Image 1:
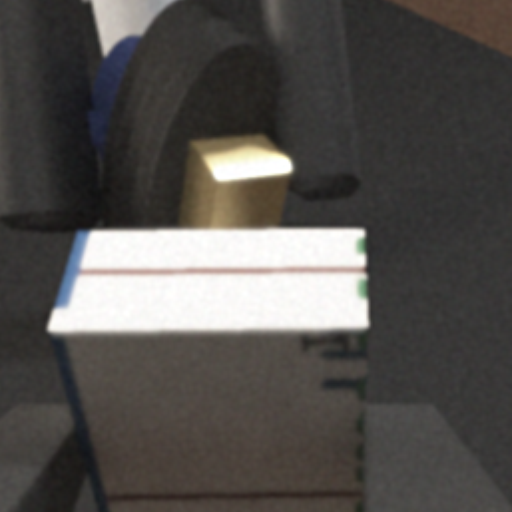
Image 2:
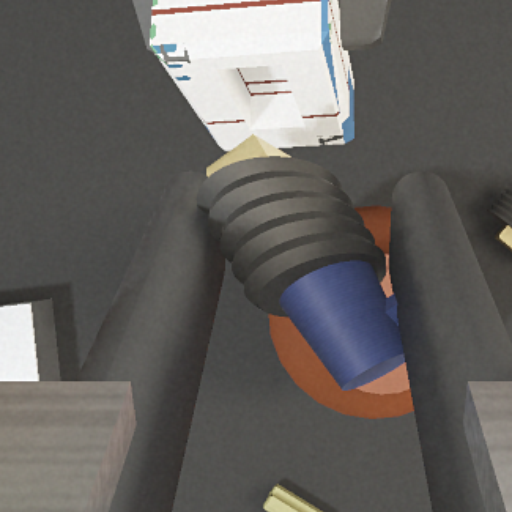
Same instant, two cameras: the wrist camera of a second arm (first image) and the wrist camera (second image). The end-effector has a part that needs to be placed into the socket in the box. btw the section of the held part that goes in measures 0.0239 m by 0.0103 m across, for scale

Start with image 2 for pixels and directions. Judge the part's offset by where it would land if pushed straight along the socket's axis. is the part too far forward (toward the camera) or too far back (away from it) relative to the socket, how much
too far forward, 1.5 mm
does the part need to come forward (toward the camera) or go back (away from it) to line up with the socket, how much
back, 1.5 mm
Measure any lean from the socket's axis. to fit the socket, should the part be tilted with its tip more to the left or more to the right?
right
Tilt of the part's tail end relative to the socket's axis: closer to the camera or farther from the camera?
closer
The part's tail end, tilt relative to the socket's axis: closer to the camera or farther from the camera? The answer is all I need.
closer
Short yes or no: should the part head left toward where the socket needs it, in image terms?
No
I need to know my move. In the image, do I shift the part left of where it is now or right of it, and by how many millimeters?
Right of it, 0.8 mm
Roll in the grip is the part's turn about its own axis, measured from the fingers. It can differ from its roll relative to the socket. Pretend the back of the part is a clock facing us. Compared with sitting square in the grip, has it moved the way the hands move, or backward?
It has moved backward, 23°.
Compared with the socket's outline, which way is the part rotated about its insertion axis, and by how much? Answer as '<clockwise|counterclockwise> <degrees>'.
counterclockwise 14
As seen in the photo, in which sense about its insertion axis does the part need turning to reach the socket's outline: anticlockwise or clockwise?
clockwise
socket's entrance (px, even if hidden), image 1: x=230, y=338
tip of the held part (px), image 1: x=241, y=251
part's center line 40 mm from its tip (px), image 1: x=130, y=106
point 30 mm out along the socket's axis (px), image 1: x=247, y=182
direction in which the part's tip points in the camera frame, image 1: [0.51, 0.53, -0.68]
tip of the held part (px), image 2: x=258, y=166
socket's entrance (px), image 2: x=264, y=100
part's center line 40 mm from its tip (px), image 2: x=374, y=364
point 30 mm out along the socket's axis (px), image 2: x=260, y=258
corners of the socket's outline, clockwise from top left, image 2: x=216, y=69, x=281, y=64, x=305, y=126, x=250, y=129
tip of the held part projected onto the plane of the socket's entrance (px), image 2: x=260, y=96
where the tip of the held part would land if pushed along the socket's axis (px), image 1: x=233, y=328
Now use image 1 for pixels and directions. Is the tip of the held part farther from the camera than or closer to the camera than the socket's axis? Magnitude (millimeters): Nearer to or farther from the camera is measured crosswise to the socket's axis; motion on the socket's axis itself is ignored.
closer, 1.7 mm
